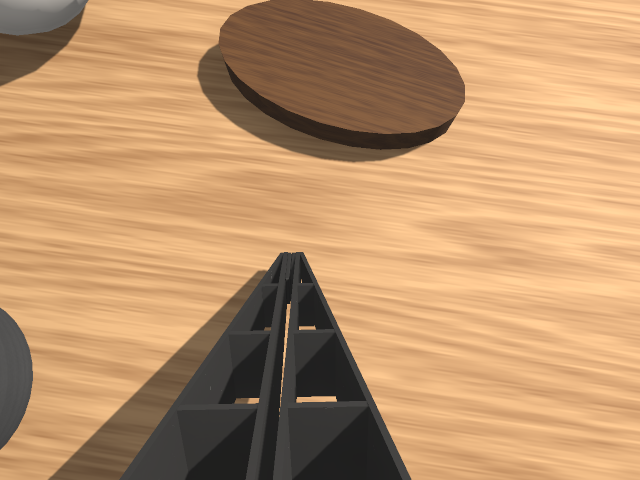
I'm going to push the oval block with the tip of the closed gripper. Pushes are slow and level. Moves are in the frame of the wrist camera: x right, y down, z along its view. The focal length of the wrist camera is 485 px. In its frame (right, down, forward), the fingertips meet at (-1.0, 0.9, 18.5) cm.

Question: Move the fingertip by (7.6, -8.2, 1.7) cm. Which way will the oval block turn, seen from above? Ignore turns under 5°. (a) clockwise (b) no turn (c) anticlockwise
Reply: c
